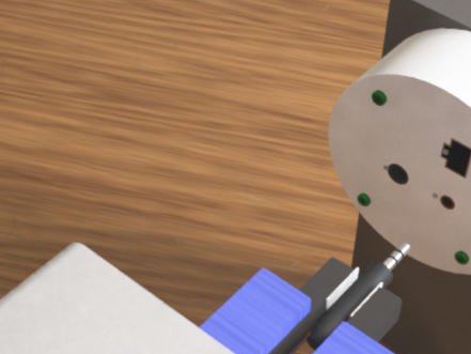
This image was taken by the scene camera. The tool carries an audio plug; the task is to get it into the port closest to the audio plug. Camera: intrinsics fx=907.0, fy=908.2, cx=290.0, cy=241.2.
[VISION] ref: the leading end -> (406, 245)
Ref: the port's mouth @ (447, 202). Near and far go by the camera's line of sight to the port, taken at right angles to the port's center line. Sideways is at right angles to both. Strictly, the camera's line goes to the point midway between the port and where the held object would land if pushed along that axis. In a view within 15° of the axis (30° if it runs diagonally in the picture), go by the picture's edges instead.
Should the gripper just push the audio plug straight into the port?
Yes. It's lined up and straight, so push it straight in.
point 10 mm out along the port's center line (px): (431, 219)
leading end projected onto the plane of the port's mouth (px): (447, 202)
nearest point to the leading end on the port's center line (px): (406, 245)
